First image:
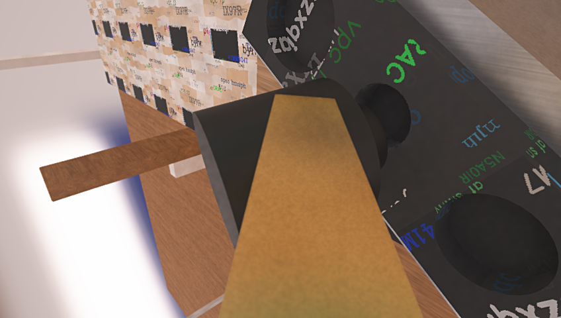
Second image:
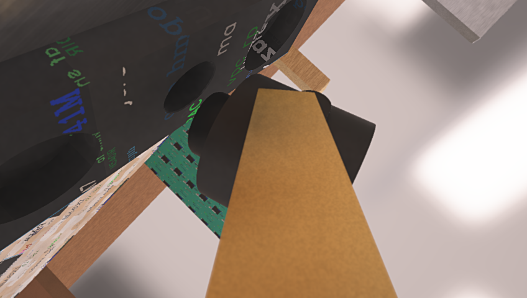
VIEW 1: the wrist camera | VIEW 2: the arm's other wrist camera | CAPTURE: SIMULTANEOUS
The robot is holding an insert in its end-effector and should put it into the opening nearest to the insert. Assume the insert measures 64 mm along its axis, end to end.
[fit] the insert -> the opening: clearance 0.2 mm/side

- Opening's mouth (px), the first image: (379, 117)
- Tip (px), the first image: (365, 137)
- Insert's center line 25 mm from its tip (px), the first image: (311, 155)
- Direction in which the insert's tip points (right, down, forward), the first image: [0.91, -0.30, 0.28]
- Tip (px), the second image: (207, 122)
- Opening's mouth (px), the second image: (190, 88)
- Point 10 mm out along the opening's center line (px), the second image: (206, 103)
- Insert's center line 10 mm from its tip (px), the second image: (226, 131)
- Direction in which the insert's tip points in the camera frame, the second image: [-0.88, -0.43, 0.20]
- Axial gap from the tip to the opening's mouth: 17.3 mm
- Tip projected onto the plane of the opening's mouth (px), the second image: (179, 95)
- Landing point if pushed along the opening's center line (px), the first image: (388, 127)
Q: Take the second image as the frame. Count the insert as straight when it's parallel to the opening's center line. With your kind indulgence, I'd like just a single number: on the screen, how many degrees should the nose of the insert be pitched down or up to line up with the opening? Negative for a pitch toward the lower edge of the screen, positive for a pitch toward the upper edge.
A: +17°
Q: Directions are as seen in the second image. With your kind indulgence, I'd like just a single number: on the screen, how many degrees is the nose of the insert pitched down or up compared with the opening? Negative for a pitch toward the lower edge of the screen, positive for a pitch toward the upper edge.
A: -17°
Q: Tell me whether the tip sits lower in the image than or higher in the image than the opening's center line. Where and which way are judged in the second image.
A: Lower
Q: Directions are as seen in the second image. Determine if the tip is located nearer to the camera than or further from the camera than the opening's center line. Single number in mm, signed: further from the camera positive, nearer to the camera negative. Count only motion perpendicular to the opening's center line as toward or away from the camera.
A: -3.0
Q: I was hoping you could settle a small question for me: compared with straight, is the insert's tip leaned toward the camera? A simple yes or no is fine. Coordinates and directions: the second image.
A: No
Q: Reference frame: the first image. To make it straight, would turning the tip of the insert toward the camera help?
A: No
